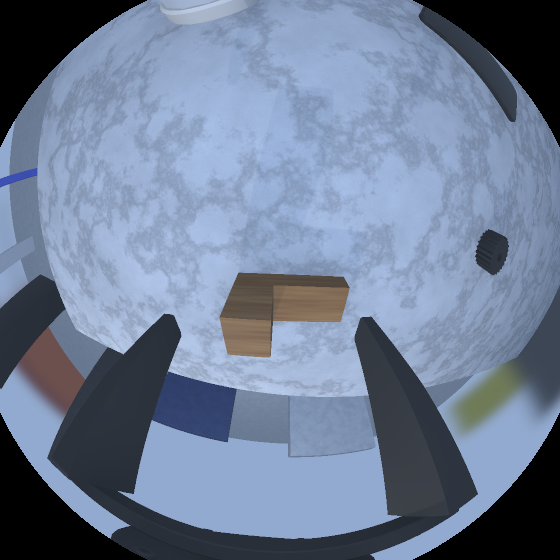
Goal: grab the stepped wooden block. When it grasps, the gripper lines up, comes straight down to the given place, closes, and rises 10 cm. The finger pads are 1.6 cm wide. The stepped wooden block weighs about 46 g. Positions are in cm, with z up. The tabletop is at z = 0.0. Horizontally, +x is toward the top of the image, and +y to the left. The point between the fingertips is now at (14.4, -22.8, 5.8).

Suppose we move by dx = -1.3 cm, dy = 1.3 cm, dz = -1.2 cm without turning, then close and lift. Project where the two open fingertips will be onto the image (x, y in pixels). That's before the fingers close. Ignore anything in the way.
(175, 325) and (327, 330)

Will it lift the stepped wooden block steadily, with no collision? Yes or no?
Yes

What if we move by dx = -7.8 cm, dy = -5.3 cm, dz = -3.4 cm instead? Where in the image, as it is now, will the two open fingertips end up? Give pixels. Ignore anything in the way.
(274, 364) and (376, 358)

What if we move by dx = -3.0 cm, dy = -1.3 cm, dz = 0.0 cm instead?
(209, 360) and (363, 359)

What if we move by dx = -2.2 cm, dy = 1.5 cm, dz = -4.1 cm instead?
(190, 309) and (316, 312)

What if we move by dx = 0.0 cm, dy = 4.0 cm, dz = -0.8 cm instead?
(136, 310) and (282, 318)
